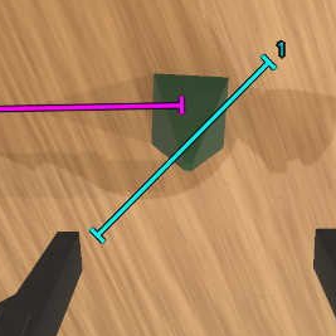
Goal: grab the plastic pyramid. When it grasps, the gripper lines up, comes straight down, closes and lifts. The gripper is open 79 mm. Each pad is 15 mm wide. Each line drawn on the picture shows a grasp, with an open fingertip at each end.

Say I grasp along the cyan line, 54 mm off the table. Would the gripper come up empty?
No
